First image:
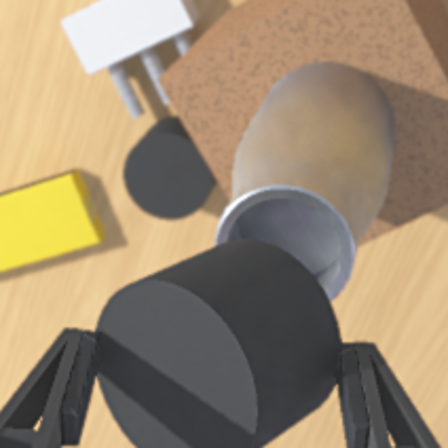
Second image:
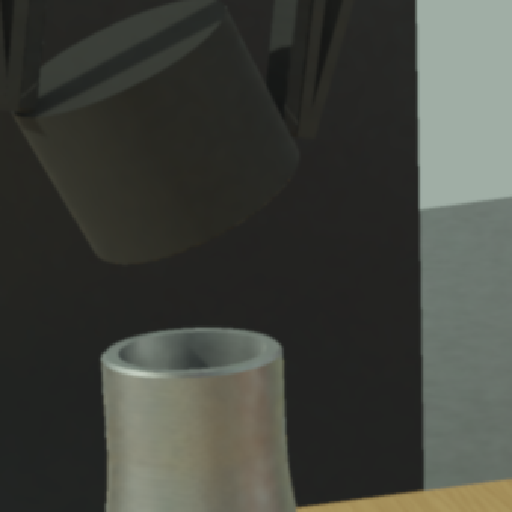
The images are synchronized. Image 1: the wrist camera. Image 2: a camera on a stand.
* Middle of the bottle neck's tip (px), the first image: (283, 253)
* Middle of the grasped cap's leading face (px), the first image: (261, 330)
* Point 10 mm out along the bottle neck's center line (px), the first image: (275, 277)
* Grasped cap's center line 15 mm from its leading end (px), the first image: (198, 365)
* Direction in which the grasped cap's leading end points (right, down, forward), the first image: [0.61, -0.27, 0.74]
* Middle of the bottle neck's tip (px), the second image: (192, 350)
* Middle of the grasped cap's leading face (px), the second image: (197, 200)
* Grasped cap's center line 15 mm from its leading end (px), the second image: (141, 98)
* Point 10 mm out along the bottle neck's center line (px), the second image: (188, 276)
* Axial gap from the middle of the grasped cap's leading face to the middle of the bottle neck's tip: 2.07 cm
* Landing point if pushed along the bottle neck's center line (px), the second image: (205, 356)
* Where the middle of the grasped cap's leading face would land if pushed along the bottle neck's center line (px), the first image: (279, 275)

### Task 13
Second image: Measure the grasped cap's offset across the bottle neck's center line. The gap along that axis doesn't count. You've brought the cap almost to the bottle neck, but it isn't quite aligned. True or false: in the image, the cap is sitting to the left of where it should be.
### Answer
False

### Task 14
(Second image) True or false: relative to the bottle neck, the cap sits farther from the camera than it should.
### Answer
False

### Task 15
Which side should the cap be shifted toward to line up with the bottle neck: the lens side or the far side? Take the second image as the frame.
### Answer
the far side

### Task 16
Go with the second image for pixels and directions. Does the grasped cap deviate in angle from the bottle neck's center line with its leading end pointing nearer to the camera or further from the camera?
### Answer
Further

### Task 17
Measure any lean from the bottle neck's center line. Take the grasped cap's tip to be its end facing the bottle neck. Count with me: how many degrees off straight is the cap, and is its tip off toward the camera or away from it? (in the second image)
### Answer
12 degrees, away from the camera.

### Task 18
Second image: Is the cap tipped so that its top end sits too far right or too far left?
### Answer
left

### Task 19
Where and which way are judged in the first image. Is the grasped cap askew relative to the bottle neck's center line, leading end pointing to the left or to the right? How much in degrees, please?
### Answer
Right, 26°

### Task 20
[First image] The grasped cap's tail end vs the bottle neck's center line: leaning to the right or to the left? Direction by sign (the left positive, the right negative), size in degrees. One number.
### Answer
26
